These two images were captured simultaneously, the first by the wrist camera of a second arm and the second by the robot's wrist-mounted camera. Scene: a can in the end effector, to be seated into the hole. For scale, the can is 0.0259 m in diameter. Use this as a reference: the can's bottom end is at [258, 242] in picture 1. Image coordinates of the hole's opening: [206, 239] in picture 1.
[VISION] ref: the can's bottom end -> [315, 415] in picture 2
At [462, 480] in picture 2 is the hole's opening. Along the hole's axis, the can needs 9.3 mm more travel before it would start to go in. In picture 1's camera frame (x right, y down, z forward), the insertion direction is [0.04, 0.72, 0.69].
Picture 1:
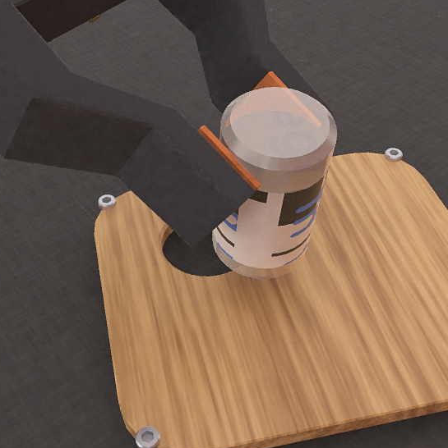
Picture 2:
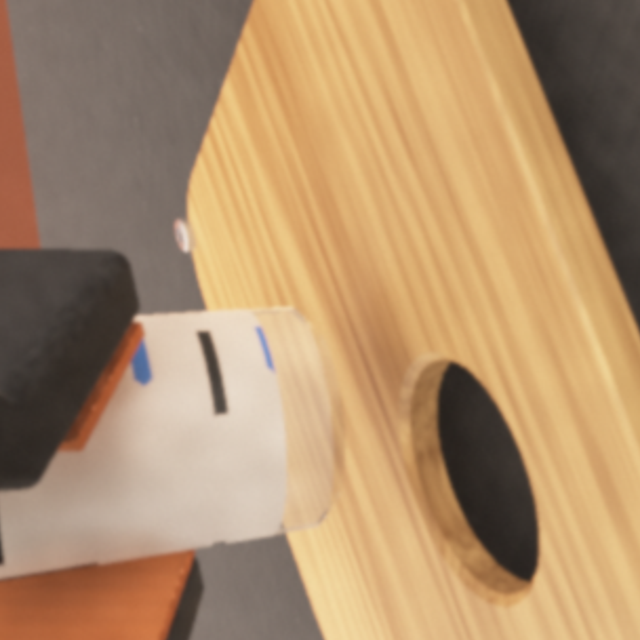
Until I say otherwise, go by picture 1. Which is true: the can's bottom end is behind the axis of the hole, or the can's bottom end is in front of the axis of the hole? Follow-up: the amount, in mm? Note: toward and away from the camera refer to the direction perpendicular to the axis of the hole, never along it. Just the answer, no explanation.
10.2 mm in front
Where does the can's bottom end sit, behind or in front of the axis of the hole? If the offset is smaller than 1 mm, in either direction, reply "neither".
in front
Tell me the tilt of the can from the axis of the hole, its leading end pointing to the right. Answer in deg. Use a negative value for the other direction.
-4
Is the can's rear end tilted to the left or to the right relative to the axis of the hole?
right
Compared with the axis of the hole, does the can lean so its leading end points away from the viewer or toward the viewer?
away
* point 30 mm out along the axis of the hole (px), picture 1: [204, 161]
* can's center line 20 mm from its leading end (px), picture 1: [266, 197]
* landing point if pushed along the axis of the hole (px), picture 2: [385, 394]
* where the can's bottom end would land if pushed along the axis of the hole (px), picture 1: [257, 265]
